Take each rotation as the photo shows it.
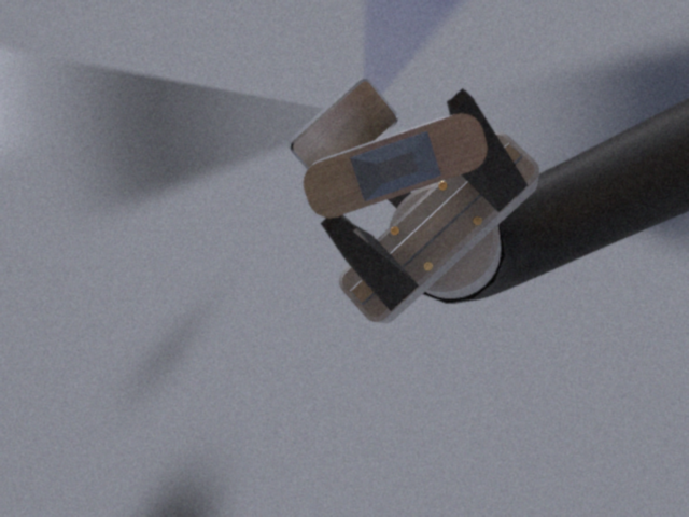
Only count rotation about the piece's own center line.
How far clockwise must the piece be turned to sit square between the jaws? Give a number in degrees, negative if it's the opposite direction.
-25

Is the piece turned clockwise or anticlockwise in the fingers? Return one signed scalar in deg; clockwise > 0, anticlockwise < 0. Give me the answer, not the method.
25
